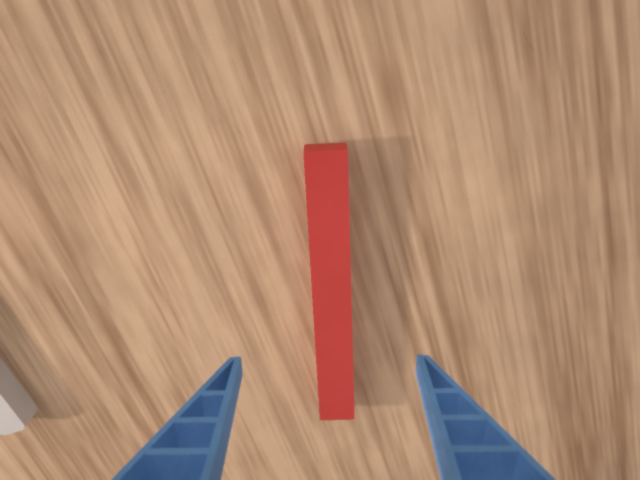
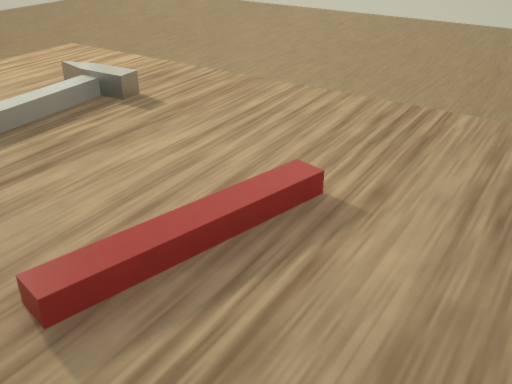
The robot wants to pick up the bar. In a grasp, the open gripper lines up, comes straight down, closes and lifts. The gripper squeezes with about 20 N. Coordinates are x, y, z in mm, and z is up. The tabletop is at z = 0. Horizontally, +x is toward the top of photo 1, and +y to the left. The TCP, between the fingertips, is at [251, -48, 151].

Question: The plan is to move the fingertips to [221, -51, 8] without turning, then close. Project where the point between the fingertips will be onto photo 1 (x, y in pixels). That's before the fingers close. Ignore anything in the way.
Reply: [332, 251]

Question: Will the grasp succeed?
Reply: Yes

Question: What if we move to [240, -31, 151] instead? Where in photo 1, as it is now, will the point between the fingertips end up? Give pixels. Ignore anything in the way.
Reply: [272, 395]

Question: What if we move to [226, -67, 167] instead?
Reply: [395, 472]

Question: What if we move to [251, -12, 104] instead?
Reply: [233, 287]

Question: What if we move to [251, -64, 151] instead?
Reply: [383, 366]

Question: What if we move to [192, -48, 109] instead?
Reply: [326, 417]

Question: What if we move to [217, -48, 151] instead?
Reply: [328, 450]

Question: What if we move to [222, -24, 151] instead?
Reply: [253, 438]
